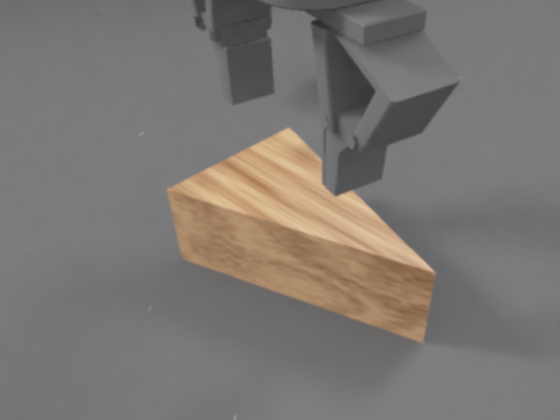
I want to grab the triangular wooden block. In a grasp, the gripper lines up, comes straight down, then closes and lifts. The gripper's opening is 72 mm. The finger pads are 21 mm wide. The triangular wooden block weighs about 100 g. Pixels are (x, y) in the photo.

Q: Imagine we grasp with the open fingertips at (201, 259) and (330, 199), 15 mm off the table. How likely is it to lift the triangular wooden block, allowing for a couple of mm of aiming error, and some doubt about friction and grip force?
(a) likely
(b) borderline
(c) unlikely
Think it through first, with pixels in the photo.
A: Way in: clear.
The fingers overlap it by 24 mm from their tips.
Width at the pads: 62 mm
Once gripped, the pads press on it about 20° from head-on.
Weight: about 100 g
Center of mass: (292, 226), 11 mm horizontally from the middle of where it's gripped
The pads can hold that.
Answer: a
